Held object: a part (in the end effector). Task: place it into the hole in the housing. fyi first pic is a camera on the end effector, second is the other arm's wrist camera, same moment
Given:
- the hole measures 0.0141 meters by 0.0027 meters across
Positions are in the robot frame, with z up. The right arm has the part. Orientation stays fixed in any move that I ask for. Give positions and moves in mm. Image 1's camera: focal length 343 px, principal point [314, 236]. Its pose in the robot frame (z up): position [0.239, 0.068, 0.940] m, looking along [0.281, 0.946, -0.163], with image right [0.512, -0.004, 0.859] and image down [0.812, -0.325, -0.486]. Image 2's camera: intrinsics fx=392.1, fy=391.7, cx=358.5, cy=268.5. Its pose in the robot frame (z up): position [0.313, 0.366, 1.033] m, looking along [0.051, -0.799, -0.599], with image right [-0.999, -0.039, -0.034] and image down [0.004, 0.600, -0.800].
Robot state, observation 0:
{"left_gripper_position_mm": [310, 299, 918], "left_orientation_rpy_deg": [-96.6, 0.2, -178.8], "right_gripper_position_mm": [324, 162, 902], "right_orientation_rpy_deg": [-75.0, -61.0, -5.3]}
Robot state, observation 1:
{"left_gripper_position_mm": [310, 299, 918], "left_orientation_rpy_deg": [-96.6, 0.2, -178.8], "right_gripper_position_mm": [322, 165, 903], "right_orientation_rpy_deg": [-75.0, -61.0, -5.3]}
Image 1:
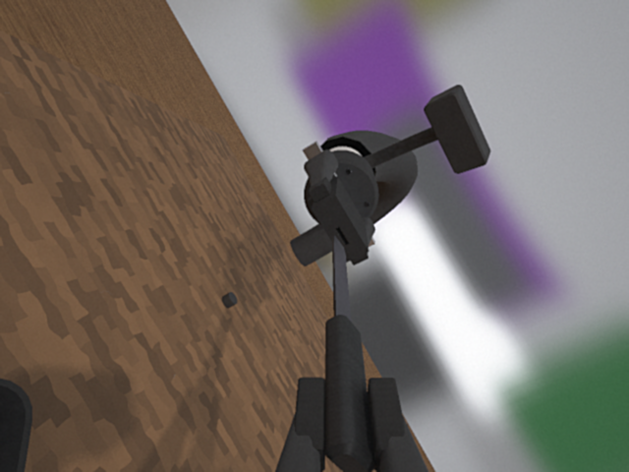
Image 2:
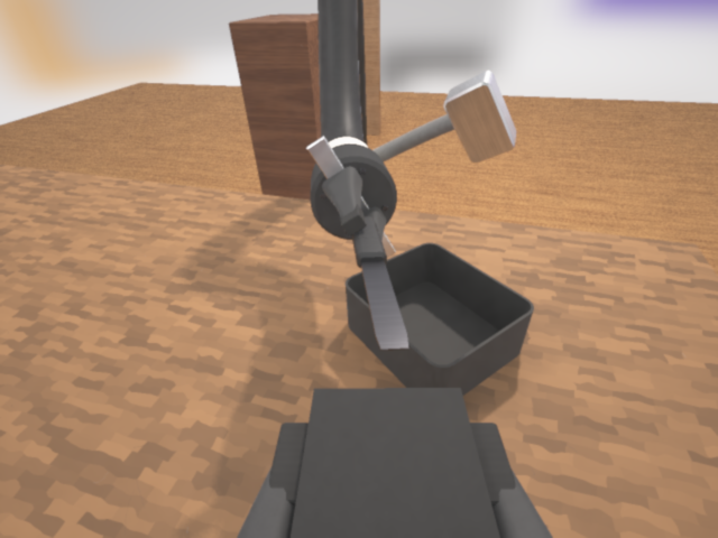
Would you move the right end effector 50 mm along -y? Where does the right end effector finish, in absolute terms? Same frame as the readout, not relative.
[322, 115, 903]

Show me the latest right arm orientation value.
[-75.0, -61.0, -5.3]

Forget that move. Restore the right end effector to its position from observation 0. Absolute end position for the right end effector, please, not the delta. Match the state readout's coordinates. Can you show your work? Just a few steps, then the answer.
Now at [322, 165, 903]
Move by [2, -3, -1]
x: 322 + 2 = 324
y: 165 - 3 = 162
z: 903 - 1 = 902
So: [324, 162, 902]
